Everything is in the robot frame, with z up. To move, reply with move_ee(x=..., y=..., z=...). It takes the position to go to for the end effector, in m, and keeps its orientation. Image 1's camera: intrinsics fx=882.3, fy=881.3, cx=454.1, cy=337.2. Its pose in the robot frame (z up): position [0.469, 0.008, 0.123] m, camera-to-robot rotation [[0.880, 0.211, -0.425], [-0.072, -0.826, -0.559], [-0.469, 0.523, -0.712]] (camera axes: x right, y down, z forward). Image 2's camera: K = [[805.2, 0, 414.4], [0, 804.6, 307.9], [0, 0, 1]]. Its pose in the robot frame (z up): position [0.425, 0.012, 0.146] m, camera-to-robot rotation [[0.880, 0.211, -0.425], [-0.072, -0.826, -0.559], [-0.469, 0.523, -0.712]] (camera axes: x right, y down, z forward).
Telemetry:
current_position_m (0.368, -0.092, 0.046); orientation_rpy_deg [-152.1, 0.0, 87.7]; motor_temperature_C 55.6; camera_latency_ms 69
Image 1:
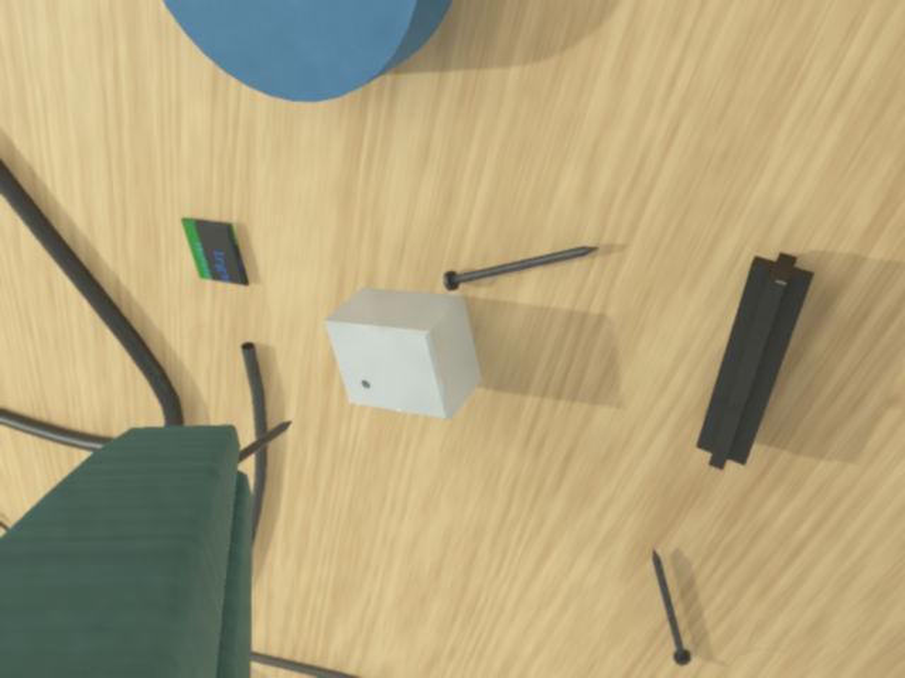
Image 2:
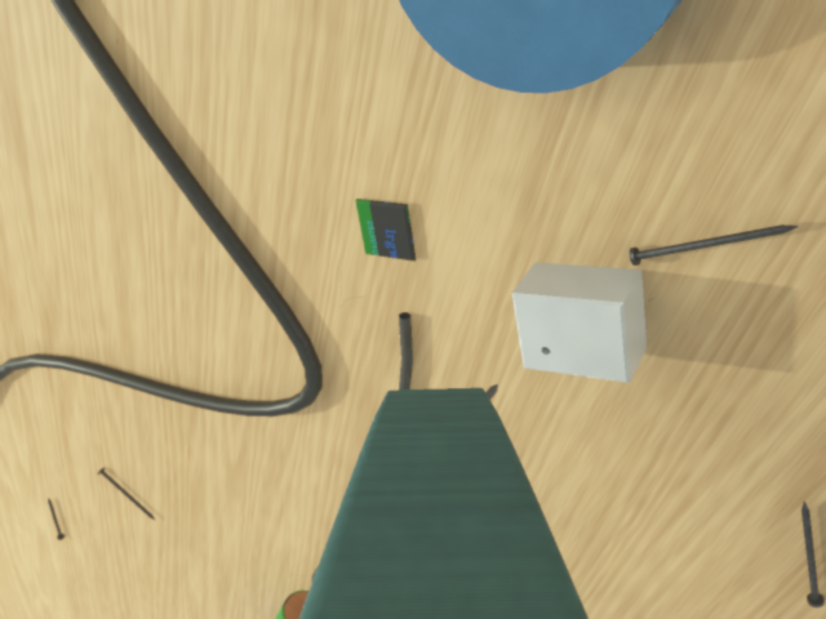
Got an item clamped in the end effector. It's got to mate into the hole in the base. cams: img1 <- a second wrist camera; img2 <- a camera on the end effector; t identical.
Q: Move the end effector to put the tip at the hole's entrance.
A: move_ee(x=0.371, y=-0.096, z=0.025)

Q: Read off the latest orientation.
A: [-152.1, 0.0, 87.7]
